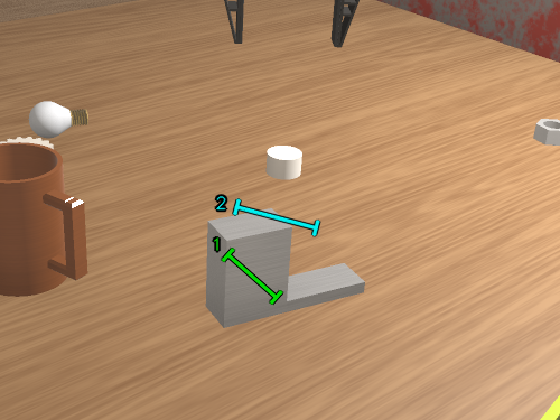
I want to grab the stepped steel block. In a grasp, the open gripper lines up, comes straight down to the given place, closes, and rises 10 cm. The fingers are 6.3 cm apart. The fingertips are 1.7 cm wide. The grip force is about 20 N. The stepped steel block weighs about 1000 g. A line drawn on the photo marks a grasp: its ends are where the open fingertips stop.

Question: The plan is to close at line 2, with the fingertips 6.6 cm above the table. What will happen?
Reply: It slips out as the fingers close.
